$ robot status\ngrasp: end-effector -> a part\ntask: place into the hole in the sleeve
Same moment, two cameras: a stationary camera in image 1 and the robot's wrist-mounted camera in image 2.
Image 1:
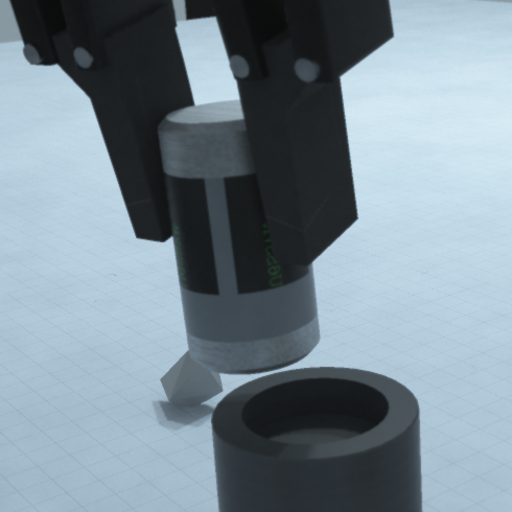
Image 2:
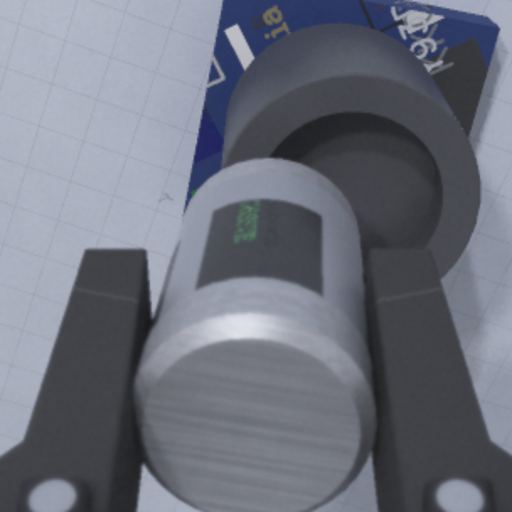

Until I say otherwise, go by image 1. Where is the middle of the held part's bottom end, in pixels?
[255, 351]
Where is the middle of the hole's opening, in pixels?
[315, 409]
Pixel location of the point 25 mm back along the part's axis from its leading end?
[243, 247]
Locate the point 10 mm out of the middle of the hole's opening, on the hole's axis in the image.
[313, 368]
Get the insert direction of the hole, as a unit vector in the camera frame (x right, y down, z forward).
[0.04, 0.96, 0.28]
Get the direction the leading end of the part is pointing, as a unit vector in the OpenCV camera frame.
[0.09, 0.96, 0.27]
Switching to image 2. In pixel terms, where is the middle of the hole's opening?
[349, 201]
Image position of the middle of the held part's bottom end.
[269, 237]
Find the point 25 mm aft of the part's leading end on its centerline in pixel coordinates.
[263, 308]
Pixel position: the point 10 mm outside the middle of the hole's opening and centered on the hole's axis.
[354, 223]
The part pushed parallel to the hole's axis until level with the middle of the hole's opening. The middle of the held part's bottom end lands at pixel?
[269, 210]
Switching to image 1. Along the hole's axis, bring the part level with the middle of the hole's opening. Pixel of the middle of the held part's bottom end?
[259, 399]
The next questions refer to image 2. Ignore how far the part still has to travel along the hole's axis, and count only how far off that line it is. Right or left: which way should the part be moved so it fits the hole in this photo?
right
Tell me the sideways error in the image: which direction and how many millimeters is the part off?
Left, 14.5 mm
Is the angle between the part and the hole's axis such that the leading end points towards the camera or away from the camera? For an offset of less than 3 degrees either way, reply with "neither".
neither
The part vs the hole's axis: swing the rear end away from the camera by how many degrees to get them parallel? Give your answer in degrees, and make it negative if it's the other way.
-0.3
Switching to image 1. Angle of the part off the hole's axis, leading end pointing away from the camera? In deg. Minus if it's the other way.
-1.2
